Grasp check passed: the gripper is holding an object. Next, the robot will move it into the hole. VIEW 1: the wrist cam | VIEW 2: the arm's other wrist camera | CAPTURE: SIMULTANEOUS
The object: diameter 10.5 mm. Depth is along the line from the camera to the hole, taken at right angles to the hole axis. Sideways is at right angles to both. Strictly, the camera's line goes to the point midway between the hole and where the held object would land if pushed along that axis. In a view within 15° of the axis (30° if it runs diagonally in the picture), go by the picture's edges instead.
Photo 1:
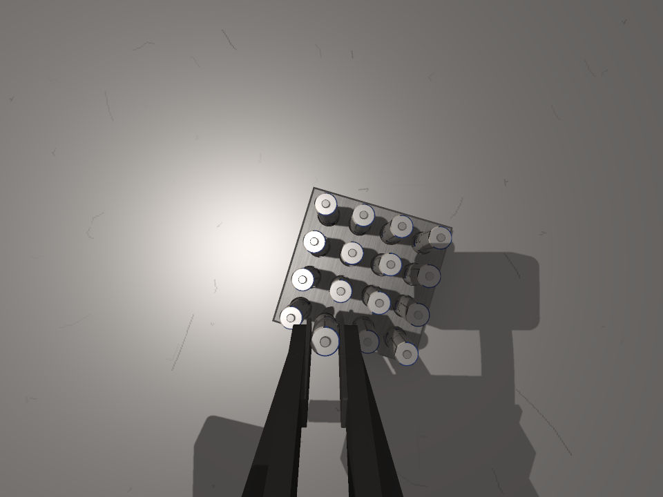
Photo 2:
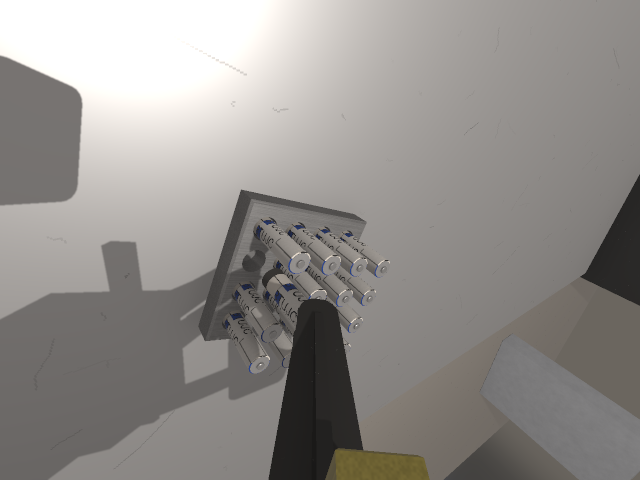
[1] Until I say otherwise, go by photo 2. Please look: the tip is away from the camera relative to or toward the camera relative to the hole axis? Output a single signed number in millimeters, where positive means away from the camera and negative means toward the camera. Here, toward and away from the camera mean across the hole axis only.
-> -1.8

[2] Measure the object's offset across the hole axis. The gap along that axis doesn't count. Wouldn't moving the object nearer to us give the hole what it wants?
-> No

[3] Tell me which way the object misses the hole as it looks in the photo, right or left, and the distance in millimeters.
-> Right, 1.6 millimeters

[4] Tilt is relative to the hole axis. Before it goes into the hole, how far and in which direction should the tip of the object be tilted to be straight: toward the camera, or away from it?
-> 3.3° away from the camera
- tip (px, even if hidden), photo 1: (325, 323)
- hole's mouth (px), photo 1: (331, 318)
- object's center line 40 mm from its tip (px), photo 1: (325, 339)
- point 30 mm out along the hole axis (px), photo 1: (329, 328)
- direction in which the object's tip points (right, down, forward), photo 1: [-0.02, 0.08, 1.00]
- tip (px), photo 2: (272, 277)
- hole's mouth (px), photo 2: (254, 261)
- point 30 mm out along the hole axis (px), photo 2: (282, 295)
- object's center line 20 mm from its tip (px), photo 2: (294, 304)
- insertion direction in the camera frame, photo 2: [-0.54, -0.45, 0.71]
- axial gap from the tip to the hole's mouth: 19.0 mm
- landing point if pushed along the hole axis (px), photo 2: (254, 257)
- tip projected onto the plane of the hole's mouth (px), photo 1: (327, 317)
